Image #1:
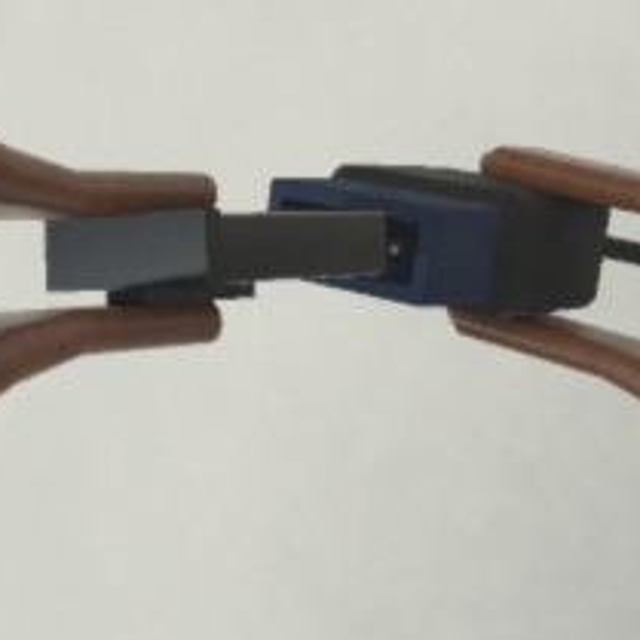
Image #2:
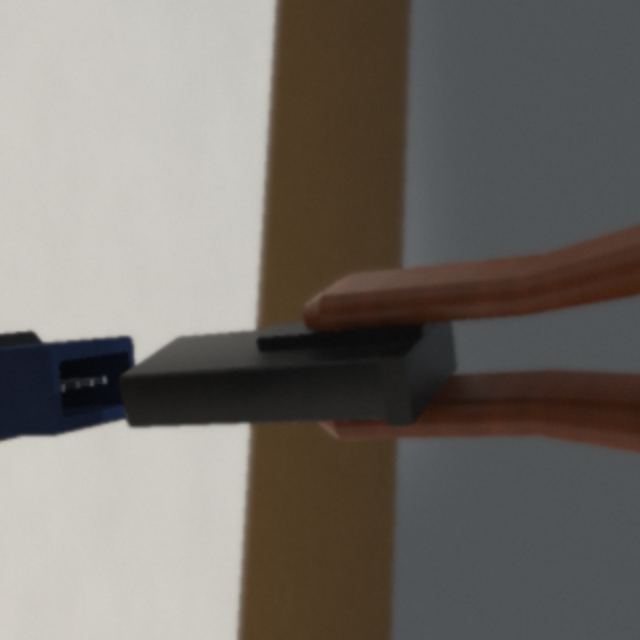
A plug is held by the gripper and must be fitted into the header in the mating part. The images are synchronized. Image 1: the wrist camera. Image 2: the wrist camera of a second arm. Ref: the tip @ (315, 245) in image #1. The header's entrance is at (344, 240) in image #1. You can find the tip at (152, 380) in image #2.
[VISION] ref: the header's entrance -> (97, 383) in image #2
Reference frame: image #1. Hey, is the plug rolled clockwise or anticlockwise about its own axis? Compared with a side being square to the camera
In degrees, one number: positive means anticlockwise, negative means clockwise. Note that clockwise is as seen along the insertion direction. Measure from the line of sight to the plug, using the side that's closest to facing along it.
0.3
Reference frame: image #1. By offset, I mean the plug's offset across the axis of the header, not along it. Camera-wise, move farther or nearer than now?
Farther
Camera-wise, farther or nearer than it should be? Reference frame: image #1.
Nearer
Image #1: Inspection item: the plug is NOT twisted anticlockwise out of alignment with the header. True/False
False
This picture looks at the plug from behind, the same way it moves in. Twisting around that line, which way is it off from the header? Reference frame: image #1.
Counterclockwise.
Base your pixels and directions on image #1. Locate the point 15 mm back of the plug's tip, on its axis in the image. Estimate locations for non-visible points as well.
(212, 248)
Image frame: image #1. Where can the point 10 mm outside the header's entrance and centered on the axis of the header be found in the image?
(283, 242)
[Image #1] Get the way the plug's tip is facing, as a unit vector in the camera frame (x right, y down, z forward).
[0.65, -0.03, 0.76]
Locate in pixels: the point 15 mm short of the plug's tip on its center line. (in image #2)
(301, 371)
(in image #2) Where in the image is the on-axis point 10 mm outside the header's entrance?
(185, 378)
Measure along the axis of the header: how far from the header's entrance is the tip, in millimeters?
7.2 mm
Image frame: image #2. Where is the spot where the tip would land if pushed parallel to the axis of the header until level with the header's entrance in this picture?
(89, 384)
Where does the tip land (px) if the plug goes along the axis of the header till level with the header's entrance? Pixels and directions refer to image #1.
(358, 244)
